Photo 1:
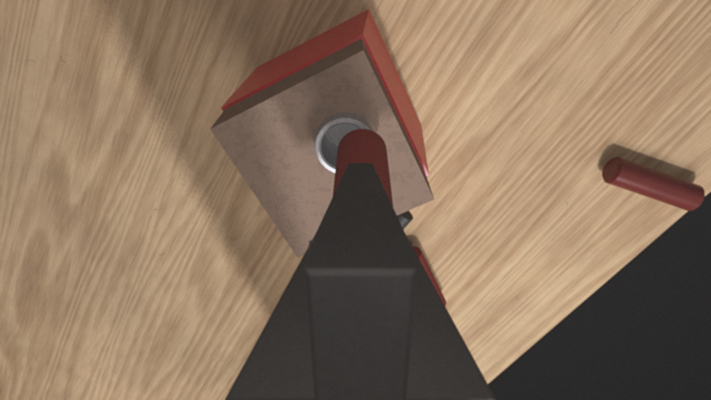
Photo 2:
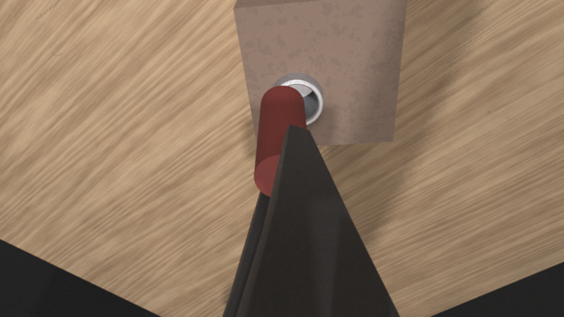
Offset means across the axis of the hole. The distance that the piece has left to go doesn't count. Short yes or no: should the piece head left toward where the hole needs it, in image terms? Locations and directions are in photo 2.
No

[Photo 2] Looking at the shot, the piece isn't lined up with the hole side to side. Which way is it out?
Left

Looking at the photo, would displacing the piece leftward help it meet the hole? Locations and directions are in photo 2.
No

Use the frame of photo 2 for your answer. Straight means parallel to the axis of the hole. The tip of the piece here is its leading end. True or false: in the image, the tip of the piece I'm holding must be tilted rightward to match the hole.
True

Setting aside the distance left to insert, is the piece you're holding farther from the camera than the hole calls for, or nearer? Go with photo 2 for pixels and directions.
Nearer

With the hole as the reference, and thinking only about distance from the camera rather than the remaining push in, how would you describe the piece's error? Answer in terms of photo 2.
Closer to the camera than the target

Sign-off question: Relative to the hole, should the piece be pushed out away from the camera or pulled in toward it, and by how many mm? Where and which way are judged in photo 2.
Out away from the camera, 2 mm
